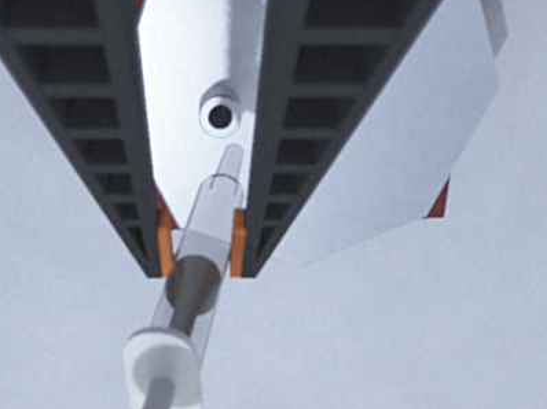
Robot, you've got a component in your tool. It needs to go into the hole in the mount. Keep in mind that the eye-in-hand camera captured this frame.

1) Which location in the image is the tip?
(234, 152)
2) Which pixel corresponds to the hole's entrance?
(220, 117)
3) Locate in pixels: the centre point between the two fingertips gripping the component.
(201, 268)
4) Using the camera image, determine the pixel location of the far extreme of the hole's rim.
(221, 129)
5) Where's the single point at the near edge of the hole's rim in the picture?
(219, 104)
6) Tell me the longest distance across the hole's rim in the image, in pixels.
26 px
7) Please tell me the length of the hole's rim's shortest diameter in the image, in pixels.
25 px
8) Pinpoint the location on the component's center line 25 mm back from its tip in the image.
(218, 204)
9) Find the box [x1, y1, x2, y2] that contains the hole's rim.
[207, 104, 232, 129]
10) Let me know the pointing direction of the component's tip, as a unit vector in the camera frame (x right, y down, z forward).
[0.16, -0.64, 0.75]
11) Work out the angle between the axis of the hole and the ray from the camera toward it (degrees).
17.1 degrees
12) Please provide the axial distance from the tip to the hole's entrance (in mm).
13 mm
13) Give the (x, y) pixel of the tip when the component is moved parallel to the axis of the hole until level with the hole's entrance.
(232, 133)
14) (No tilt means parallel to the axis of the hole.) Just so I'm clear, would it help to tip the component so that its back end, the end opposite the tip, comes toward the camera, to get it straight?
Yes
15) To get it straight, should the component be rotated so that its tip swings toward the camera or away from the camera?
Away from the camera
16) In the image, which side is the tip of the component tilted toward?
Right
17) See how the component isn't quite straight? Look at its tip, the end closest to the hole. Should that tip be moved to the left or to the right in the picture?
Left
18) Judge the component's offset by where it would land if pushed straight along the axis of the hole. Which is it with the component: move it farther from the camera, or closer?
Move it closer to the camera, 4 mm.
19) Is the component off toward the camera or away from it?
away
